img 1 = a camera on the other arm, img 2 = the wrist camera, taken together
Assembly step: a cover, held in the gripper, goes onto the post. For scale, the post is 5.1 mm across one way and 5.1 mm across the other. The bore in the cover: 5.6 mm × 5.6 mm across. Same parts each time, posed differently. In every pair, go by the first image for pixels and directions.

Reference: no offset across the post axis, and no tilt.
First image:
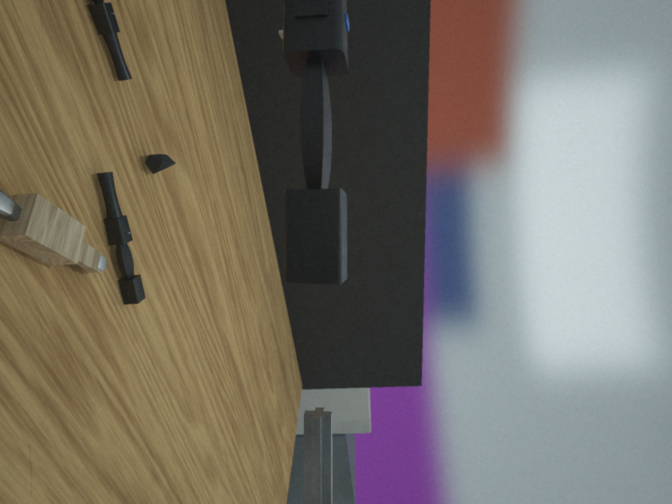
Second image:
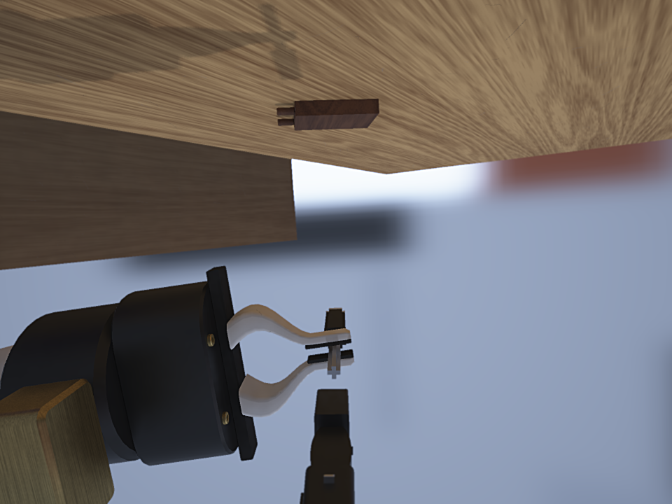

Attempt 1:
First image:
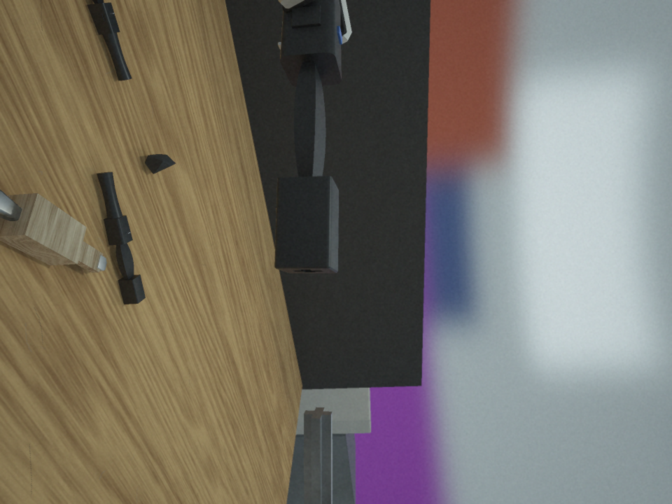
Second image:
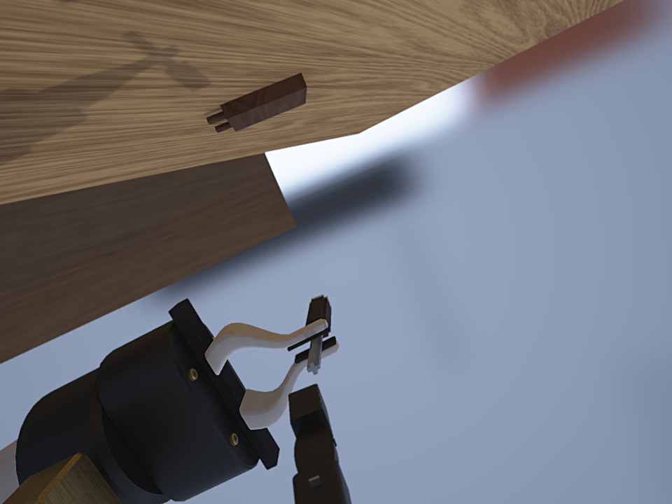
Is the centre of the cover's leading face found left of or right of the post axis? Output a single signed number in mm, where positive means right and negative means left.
-1.9
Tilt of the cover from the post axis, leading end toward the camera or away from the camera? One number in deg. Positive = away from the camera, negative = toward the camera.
-9
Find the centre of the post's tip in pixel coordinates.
x=318, y=412

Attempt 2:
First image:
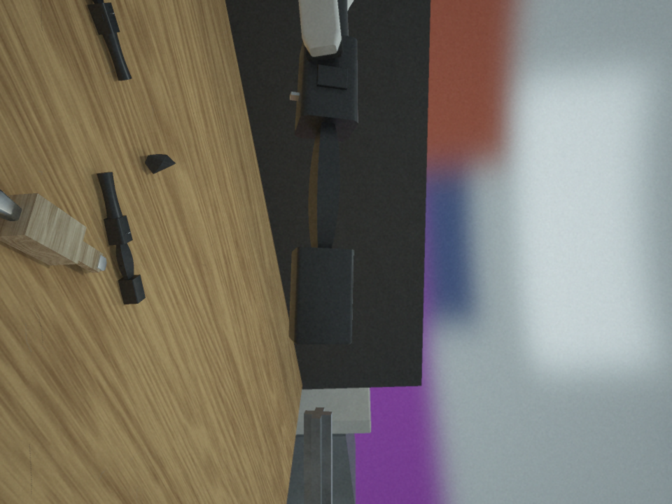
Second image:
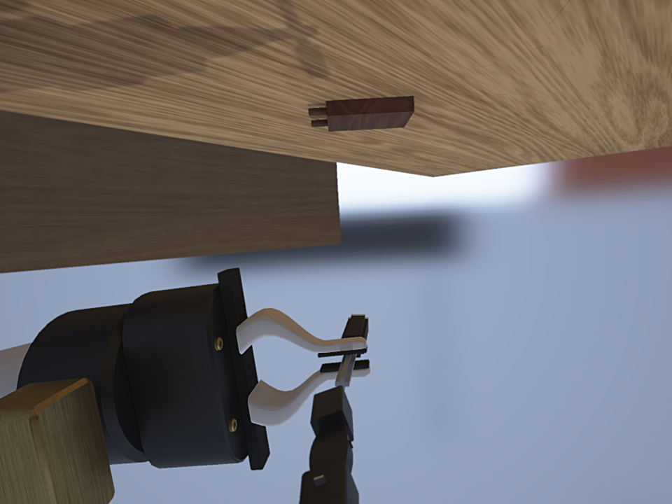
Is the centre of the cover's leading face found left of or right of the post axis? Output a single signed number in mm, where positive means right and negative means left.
+0.2
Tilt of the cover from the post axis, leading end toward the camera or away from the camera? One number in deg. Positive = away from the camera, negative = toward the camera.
-7
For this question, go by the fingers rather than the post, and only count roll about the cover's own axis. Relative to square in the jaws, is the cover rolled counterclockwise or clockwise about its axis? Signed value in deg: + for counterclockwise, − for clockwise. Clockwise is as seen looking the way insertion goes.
+19
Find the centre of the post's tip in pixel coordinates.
x=318, y=412

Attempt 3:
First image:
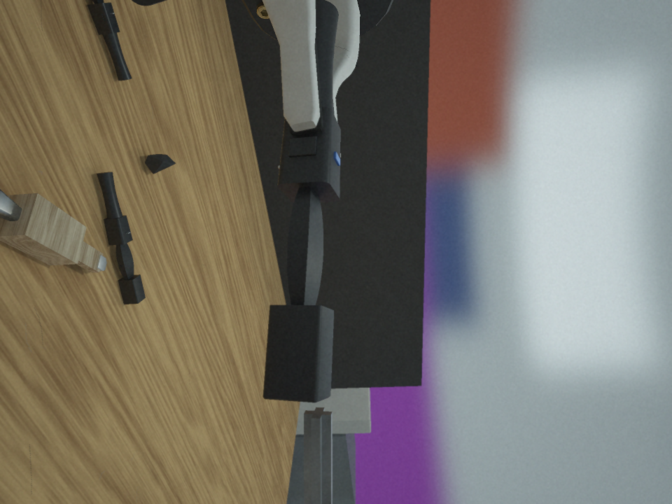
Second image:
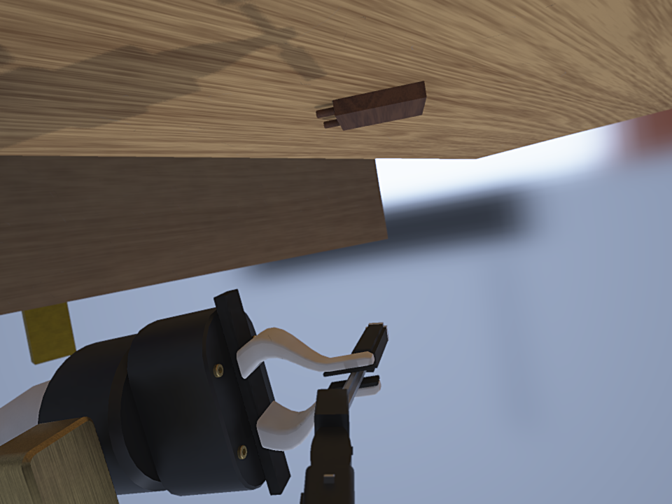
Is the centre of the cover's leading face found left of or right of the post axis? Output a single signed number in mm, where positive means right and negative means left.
-3.7
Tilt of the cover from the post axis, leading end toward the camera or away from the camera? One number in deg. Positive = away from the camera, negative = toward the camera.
-14
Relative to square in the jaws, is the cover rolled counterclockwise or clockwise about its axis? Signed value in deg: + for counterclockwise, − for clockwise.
0
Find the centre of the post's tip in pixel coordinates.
x=318, y=412

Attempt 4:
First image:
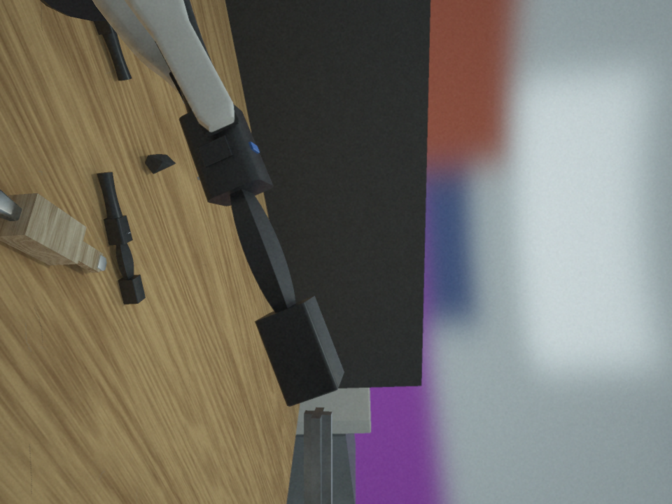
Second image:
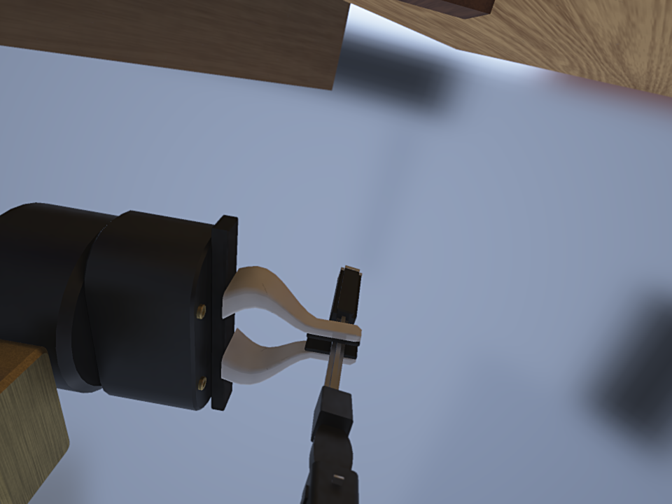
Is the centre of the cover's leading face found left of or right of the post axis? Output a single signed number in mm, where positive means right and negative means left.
-0.1
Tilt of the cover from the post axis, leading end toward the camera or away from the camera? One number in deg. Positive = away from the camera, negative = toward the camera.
-4
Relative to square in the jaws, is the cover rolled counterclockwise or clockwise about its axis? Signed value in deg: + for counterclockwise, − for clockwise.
-19
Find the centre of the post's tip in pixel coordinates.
x=318, y=412

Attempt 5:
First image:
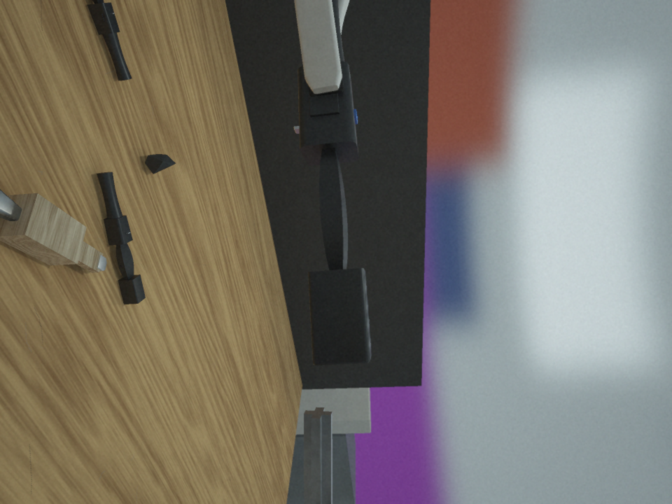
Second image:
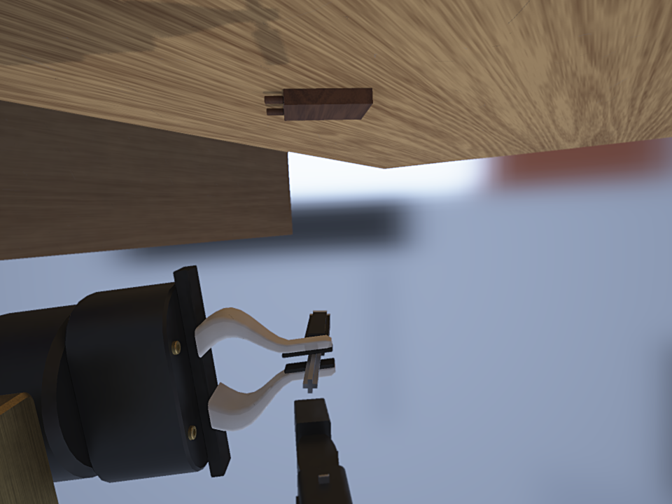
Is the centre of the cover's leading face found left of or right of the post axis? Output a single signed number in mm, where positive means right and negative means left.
+4.9
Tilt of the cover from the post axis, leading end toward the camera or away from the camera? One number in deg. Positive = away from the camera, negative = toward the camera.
-9
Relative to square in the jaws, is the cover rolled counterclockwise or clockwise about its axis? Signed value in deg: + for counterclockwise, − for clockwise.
0
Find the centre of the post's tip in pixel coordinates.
x=318, y=412
